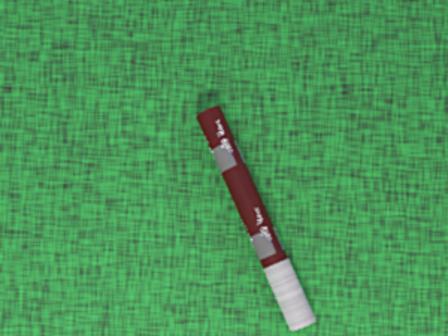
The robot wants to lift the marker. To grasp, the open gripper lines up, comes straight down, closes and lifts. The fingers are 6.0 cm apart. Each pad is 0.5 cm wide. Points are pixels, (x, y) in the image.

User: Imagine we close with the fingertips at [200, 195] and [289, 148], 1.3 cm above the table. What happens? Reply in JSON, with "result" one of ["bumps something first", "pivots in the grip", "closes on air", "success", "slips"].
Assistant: {"result": "slips"}
